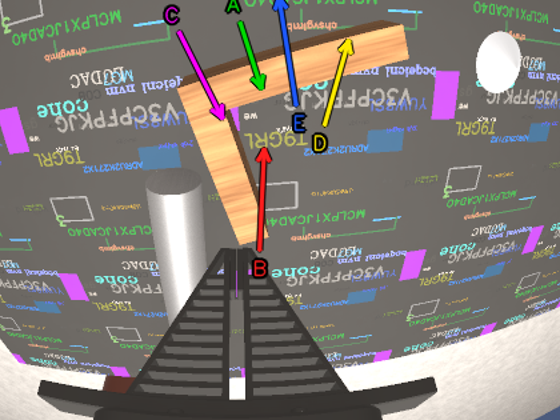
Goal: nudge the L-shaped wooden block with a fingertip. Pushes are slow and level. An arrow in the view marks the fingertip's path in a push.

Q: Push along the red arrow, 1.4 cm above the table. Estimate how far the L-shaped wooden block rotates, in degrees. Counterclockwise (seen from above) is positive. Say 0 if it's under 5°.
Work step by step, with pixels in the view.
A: The push goes from [259, 249] to [264, 149].
In the view, it goes mostly up.
The center of mass is at [266, 111].
The push's line passes through the center of mass.
Pushing up, through the center of mass, slides it with almost no turn.
Answer: 0
